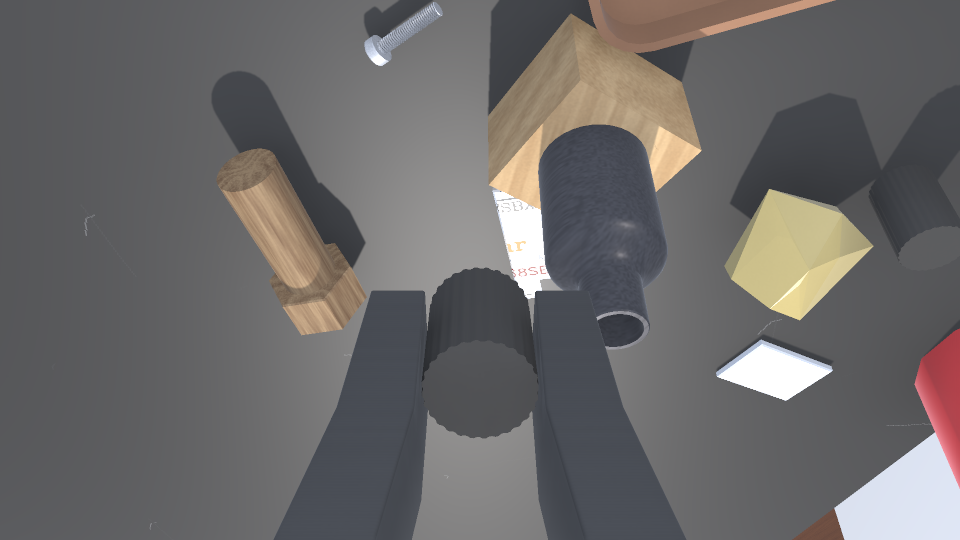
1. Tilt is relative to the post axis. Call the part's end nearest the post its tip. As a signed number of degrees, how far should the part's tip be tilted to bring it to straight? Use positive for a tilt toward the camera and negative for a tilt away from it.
+22°

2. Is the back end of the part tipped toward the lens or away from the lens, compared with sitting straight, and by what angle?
Toward the lens, 22°

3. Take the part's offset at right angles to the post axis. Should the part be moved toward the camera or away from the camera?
away from the camera

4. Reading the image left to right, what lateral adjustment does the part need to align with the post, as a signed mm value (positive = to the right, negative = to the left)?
+27.5 mm

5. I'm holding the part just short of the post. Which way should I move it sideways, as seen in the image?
Right.

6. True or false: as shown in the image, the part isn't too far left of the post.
False

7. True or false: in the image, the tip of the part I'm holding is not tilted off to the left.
False

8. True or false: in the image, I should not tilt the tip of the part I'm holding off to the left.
True

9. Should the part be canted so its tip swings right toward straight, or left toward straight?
Right
